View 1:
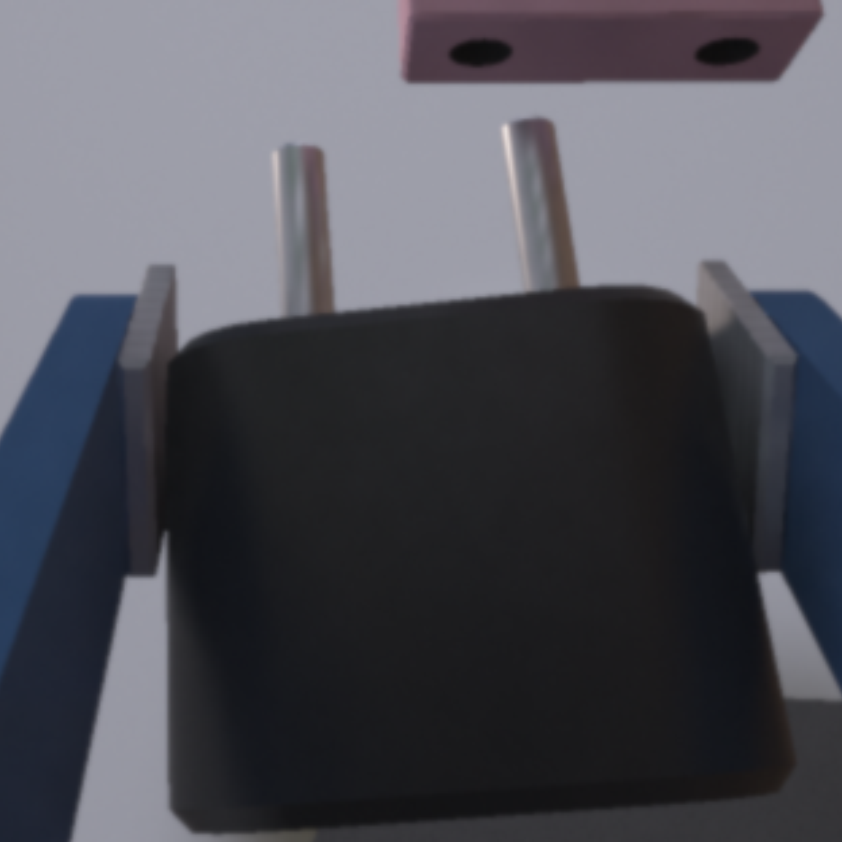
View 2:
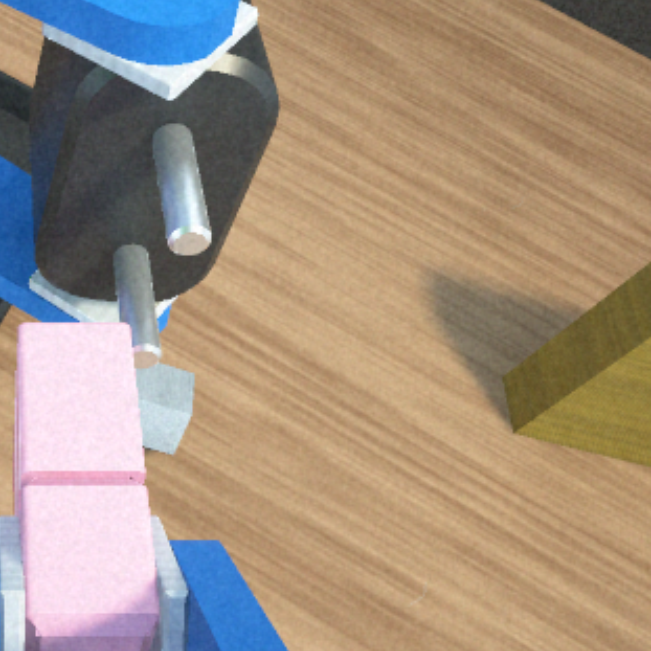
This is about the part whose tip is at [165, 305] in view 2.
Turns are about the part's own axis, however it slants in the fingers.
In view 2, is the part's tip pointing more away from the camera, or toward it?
Toward

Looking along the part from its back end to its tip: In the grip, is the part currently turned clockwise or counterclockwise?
Counterclockwise

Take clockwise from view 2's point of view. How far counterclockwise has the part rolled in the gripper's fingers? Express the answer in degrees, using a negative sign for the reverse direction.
-8.0
